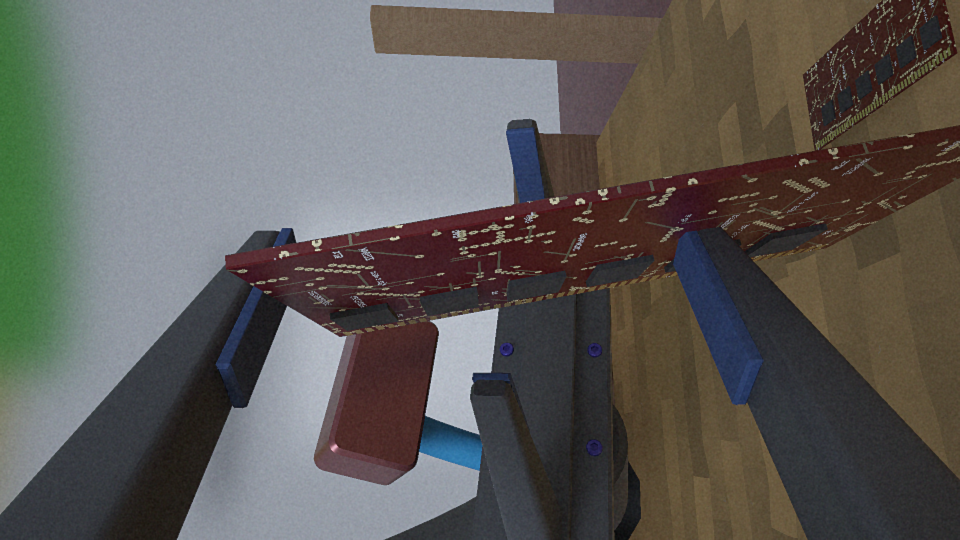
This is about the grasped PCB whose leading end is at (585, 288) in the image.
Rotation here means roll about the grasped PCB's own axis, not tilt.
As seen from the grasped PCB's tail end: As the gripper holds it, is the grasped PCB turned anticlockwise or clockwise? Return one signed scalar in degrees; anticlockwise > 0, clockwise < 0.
10
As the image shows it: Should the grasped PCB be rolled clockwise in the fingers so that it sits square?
Yes
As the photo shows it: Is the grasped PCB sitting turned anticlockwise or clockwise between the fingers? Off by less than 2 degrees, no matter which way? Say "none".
Anticlockwise
